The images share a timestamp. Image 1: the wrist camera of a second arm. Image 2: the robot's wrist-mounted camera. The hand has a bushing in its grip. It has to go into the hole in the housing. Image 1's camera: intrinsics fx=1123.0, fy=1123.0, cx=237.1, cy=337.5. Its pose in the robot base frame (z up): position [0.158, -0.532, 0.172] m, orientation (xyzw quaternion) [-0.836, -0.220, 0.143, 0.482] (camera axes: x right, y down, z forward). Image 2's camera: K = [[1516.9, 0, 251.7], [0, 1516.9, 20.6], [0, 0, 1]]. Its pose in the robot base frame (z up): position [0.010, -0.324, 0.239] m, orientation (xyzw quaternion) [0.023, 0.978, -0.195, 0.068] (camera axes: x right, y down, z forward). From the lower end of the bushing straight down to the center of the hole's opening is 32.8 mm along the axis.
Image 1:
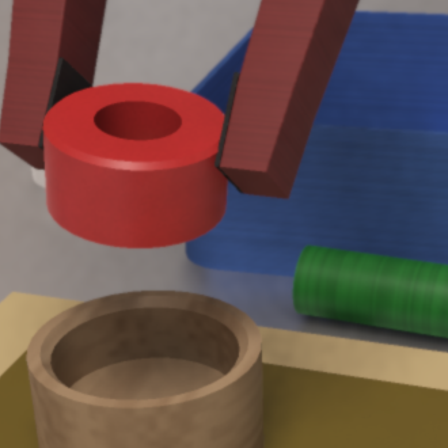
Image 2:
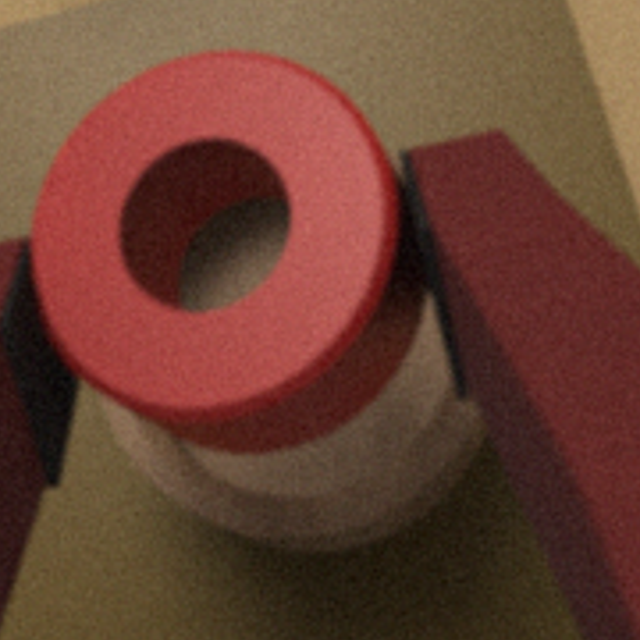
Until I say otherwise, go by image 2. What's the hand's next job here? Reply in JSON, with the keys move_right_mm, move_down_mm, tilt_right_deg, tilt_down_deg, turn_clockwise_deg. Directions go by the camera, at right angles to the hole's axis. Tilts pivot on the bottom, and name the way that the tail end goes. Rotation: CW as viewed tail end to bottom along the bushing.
{"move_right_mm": -0.3, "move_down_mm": -1.5, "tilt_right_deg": 8, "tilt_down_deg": 3, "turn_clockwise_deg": 0}
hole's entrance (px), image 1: [144, 343]
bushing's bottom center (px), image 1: [136, 200]
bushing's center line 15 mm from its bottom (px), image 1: [137, 133]
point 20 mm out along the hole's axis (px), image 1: [138, 260]
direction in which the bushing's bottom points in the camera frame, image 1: [-0.06, 0.80, 0.60]
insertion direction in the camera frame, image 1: [0.03, 0.87, 0.49]
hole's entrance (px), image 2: [290, 322]
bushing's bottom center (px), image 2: [256, 275]
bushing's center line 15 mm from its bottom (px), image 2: [212, 232]
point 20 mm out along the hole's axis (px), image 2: [269, 287]
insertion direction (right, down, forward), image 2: [0.14, 0.38, 0.91]
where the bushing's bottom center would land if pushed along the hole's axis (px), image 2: [293, 335]
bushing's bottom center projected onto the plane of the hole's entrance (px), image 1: [147, 340]
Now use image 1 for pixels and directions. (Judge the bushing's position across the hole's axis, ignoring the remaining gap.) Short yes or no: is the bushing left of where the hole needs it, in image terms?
No
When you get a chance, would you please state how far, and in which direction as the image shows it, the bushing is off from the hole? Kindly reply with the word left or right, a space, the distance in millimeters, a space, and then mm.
right 0.7 mm
